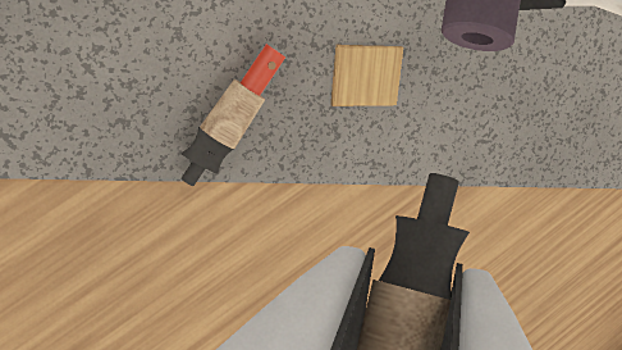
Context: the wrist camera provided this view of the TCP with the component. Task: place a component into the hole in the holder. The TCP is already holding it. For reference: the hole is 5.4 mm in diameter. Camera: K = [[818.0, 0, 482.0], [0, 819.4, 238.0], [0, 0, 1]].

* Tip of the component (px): (444, 177)
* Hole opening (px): (477, 38)
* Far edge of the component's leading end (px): (444, 179)
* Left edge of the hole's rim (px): (461, 36)
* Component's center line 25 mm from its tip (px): (403, 329)
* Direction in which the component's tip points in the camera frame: [0.26, -0.96, 0.08]
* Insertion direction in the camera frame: [0.15, -0.98, 0.11]
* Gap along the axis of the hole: 24.4 mm
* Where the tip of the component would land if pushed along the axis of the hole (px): (467, 31)

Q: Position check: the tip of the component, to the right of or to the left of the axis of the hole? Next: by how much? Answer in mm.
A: Left, 1.8 mm

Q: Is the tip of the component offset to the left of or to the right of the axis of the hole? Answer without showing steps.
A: Left

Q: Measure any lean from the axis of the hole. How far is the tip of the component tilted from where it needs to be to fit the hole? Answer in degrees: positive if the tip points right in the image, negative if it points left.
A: +6°

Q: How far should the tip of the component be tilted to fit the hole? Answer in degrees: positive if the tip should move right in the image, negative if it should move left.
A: -6°

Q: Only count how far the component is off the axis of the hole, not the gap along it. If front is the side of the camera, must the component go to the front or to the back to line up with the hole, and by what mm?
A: To the back, 2.6 mm.

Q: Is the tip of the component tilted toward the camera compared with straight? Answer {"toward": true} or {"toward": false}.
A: {"toward": true}

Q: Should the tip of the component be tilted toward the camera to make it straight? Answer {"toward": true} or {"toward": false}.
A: {"toward": false}
